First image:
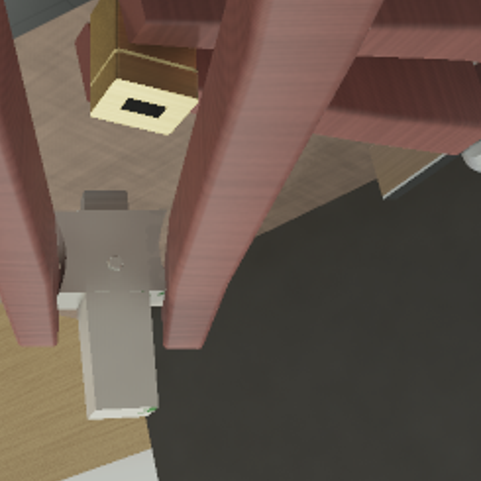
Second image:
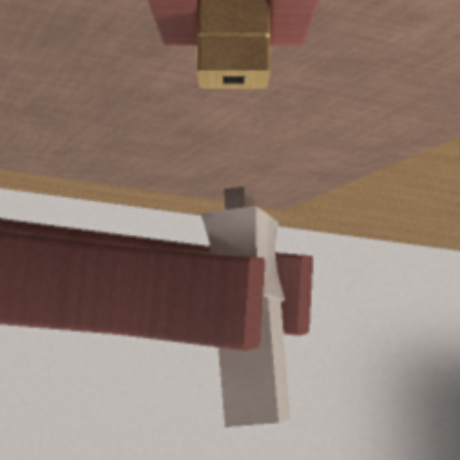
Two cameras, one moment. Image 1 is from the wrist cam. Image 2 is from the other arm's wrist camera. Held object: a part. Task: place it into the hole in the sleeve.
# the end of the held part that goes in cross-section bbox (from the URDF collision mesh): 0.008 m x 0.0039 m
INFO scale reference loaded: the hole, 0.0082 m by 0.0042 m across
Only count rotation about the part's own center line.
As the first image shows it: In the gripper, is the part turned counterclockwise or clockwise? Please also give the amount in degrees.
10° clockwise
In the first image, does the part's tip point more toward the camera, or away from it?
away
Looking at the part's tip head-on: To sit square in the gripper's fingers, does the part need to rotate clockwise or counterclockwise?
clockwise
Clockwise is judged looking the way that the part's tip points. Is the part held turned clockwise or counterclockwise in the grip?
clockwise
